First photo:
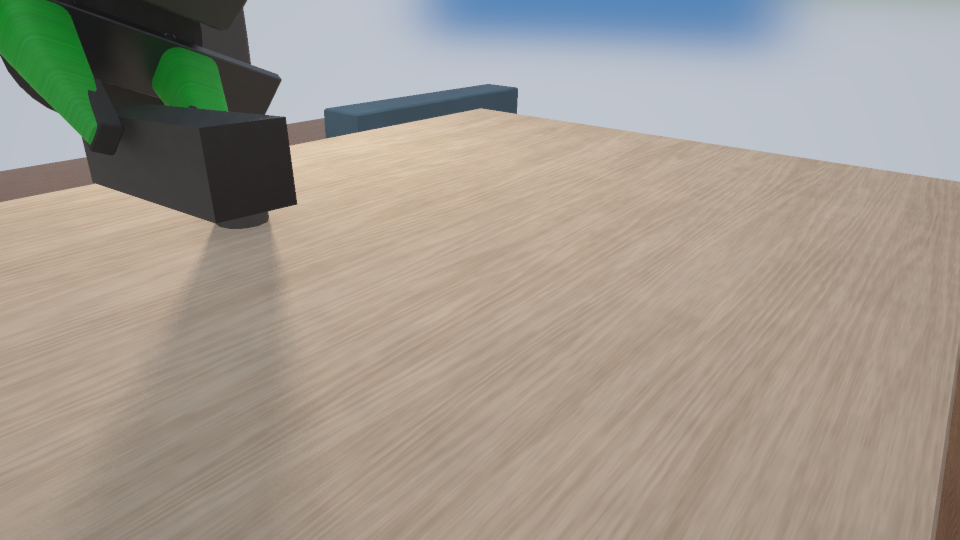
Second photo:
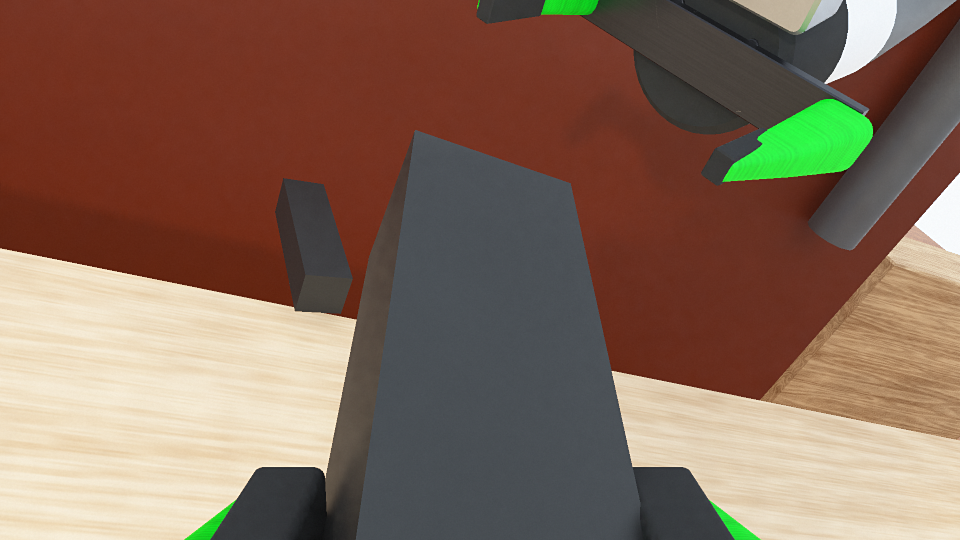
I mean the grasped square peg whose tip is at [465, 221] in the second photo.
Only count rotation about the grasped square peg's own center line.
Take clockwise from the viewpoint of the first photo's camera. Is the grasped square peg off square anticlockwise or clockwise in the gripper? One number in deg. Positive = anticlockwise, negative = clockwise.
21
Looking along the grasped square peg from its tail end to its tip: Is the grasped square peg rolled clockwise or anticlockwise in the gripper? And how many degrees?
Clockwise, 21°
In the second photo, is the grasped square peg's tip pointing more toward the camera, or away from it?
Away
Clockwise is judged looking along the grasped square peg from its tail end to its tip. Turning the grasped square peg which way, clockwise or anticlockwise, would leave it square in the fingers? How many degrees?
Anticlockwise, 21°
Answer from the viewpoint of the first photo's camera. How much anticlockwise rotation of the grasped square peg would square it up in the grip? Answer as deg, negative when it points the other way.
-21
